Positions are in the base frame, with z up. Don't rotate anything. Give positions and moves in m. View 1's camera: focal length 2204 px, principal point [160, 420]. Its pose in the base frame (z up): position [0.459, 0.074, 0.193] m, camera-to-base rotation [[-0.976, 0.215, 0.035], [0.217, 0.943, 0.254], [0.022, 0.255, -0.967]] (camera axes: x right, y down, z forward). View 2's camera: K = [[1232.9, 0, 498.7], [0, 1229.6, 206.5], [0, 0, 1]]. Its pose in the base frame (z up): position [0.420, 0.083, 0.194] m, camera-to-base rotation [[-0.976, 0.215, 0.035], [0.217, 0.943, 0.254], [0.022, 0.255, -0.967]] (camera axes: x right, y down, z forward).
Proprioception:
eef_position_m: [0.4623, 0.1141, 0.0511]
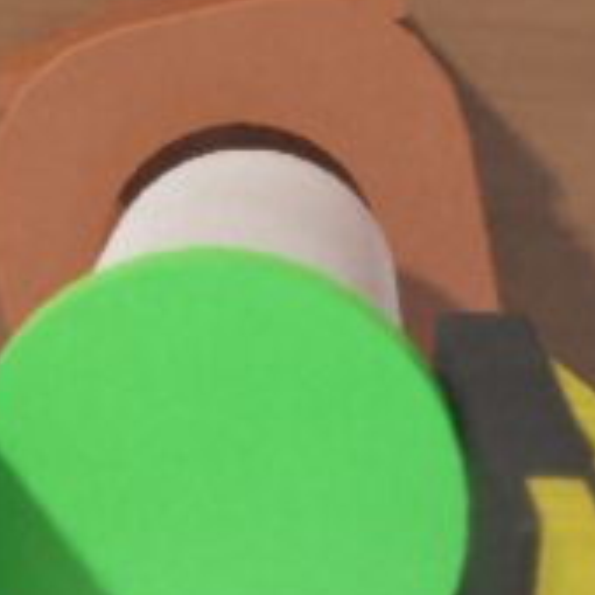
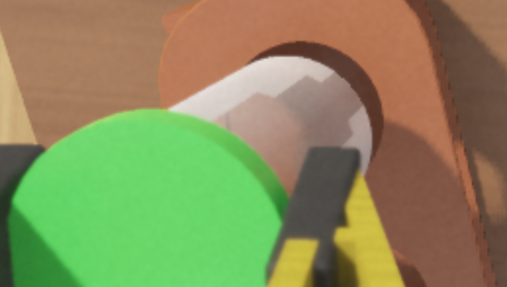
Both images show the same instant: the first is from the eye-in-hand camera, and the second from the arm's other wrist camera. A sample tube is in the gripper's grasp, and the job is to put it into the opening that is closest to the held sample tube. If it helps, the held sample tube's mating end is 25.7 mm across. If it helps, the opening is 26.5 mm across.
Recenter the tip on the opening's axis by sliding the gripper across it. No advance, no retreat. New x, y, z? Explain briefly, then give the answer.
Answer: Now at [0.4623, 0.1141, 0.0511]
Move by [-0.0001, 0.0001, 0.0000]
x: 0.4623 - 0.0001 = 0.4622
y: 0.1141 + 0.0001 = 0.1142
z: 0.0511 + 0.0000 = 0.0511
Final answer: [0.4622, 0.1142, 0.0511]
